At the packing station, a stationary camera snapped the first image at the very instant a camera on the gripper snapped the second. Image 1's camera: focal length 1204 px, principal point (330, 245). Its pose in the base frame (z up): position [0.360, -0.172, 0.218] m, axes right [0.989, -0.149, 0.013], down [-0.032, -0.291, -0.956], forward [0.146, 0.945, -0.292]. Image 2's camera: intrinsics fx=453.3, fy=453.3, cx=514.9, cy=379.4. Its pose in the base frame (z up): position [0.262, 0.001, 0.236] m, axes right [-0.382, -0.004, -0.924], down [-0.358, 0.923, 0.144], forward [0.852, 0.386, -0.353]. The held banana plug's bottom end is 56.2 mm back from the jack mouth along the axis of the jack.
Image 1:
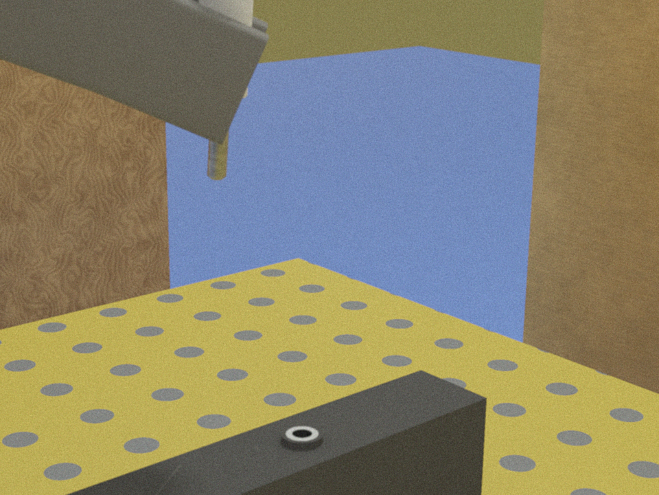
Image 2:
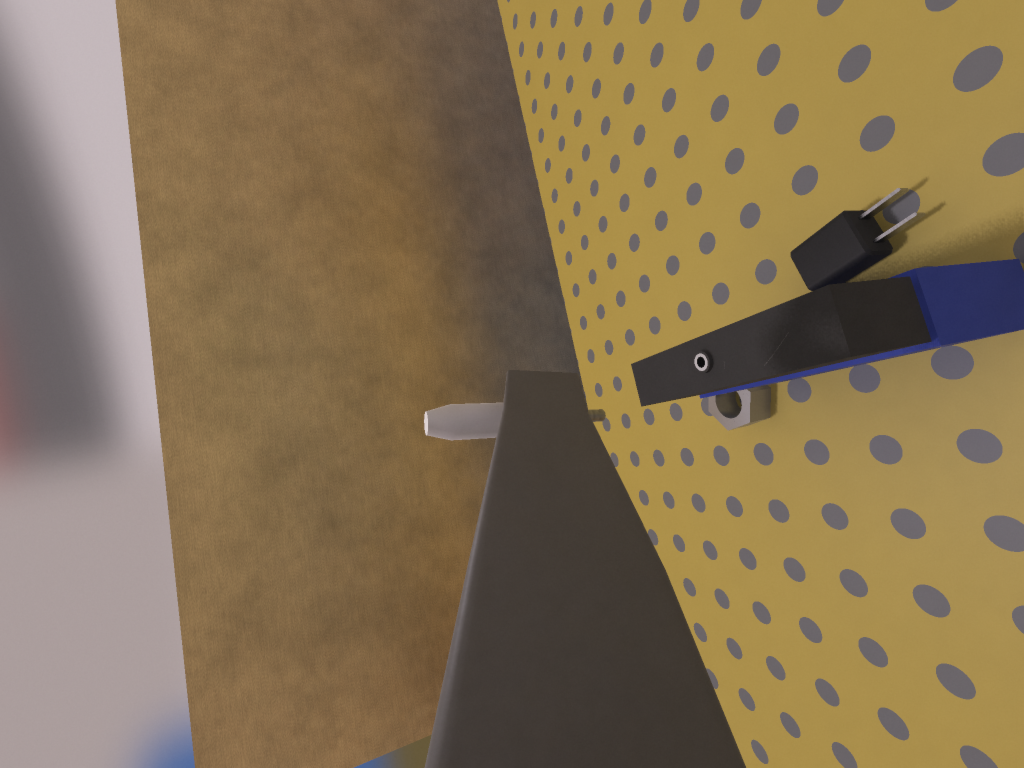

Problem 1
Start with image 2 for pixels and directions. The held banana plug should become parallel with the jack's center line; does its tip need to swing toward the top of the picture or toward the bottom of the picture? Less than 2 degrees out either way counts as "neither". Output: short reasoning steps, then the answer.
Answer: Tip at (603, 415)
50 mm back along its center line: (452, 422)
If it were straight, that would be at (454, 444)
The difference has a component of 22.8 px toward the top of the picture
At about 3.48 px/mm, that's 22.8 / 3.48 = 6.6 mm
Its back end leans asin(6.6 / 50) = 8° that way, so its tip points toward the bottom of the picture
Answer: Up
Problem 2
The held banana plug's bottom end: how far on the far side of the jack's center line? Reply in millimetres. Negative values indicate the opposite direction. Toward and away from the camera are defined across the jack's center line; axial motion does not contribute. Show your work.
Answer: Image 2: tip at (603, 415), jack at (701, 362)
Image 1: tip at (216, 177), jack at (302, 433)
Let g be the gap along the axis, d the offset away from image 2's camera, and s the offset downward in image 2
s ≈ 12.4 mm
In image 2 it looks 31.9 mm out along the axis: 0.73 g + 0.68 d - 0.03 s = 31.9
In image 1 it looks -17.8 mm across the axis (right is positive): 0.81 d - 0.59 s = -17.8
Solving: g = 56.3 mm, d = -12.9 mm
Answer: -12.9
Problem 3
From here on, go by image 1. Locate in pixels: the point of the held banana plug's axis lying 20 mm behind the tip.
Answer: (221, 83)
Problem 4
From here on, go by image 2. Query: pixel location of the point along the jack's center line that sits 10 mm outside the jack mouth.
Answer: (681, 365)
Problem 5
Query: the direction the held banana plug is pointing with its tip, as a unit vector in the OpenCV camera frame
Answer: [0.94, -0.01, 0.35]
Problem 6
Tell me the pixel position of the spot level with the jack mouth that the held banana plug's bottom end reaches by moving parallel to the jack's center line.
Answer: (733, 389)
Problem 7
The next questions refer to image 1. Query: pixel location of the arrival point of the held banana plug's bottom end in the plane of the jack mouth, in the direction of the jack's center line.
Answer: (220, 428)
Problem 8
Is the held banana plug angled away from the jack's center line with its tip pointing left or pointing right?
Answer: Left
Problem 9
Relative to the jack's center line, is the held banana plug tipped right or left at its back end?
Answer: Right
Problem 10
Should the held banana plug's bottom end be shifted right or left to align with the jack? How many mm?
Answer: 17.7 mm right
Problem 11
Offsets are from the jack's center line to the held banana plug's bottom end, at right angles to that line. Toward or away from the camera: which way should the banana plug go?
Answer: Toward the camera
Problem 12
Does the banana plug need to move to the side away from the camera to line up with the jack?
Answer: No
